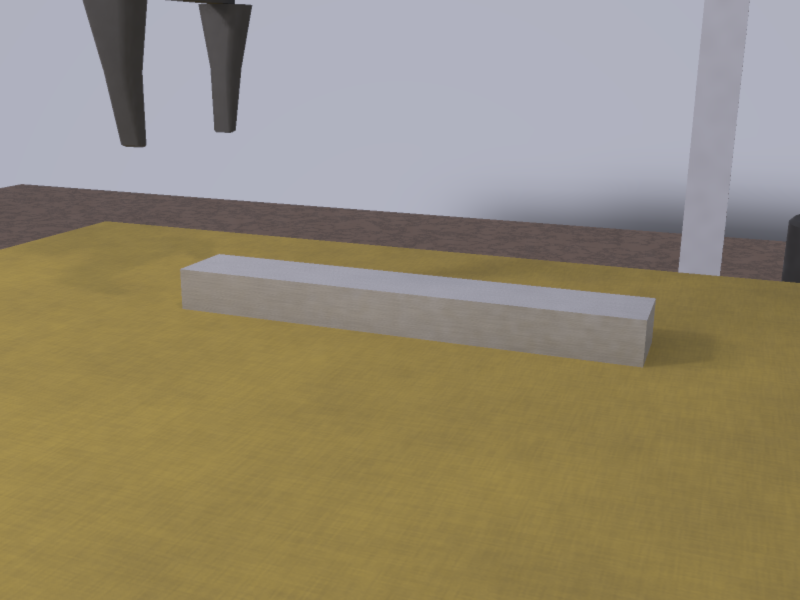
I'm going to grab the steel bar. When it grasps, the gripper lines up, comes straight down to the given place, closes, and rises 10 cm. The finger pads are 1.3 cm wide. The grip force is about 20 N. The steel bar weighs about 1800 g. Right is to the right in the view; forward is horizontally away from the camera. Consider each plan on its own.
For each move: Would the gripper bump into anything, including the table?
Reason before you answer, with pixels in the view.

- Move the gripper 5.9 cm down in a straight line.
Path of the gripper's tip: (183, 138) to (189, 240)
Height above the table: 9.1 cm to 3.2 cm
Nothing is in the way.
Answer: No

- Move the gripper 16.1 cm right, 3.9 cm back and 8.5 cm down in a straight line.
Path of the gripper's tip: (183, 138) to (466, 303)
Height above the table: 9.1 cm to 0.6 cm
After 15.1 cm, a finger hits the steel bar at (372, 289).
Answer: Yes

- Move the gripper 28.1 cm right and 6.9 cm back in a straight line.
Path of the gripper's tip: (183, 138) to (717, 157)
Height above the table: 9.1 cm to 9.1 cm
Nothing is in the way.
Answer: No

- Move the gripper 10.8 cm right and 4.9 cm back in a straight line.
Path of the gripper's tip: (183, 138) to (369, 150)
Height above the table: 9.1 cm to 9.1 cm
Nothing is in the way.
Answer: No
